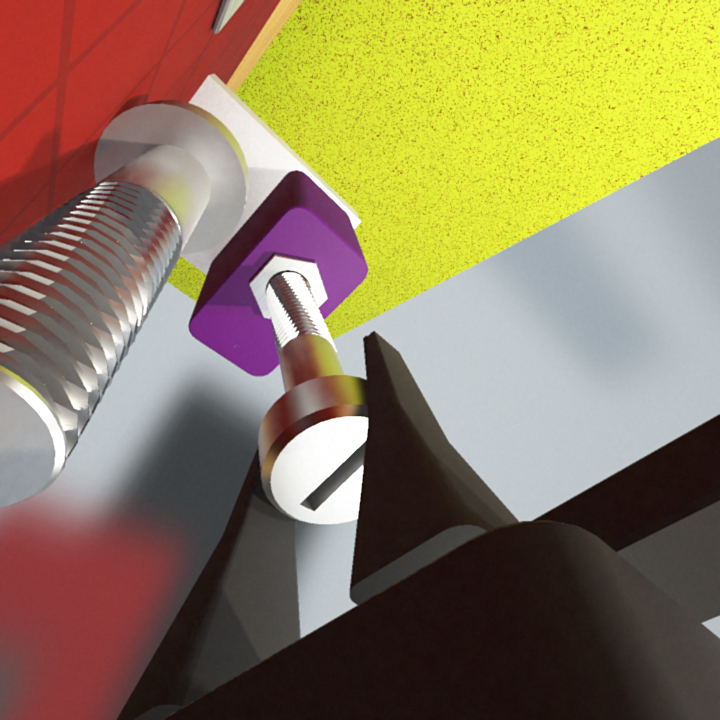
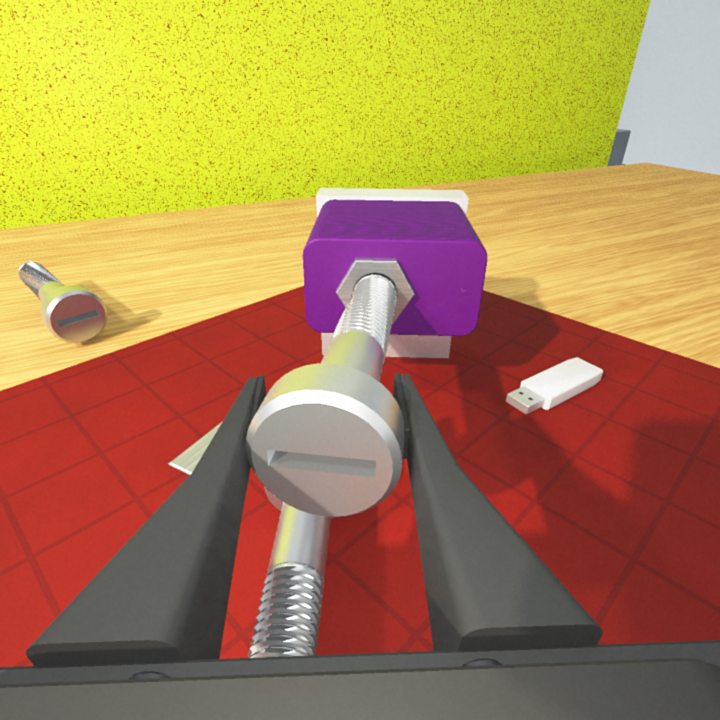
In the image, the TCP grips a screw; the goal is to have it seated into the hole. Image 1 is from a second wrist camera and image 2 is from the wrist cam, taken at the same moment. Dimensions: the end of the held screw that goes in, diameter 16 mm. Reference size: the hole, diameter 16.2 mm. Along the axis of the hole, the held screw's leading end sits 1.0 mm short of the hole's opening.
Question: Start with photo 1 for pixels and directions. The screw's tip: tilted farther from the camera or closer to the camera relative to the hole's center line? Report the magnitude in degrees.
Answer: Farther, 2°

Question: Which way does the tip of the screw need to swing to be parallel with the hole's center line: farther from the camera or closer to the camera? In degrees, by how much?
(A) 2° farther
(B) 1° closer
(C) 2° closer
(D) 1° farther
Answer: C

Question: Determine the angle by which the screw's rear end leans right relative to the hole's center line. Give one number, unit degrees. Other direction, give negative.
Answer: 6
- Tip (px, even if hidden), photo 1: x=288, y=292
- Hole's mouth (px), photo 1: x=288, y=291
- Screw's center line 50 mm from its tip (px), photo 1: x=309, y=364
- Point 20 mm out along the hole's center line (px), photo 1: x=288, y=317
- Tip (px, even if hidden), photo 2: x=375, y=295
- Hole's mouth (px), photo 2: x=375, y=294
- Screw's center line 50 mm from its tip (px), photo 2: x=354, y=360
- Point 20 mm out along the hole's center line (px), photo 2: x=374, y=318
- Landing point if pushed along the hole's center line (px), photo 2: x=375, y=294
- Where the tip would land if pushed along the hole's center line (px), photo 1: x=288, y=291

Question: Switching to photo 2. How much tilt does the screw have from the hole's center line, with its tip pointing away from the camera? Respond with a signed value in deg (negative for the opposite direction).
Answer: 3

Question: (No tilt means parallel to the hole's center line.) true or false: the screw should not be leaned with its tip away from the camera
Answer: true
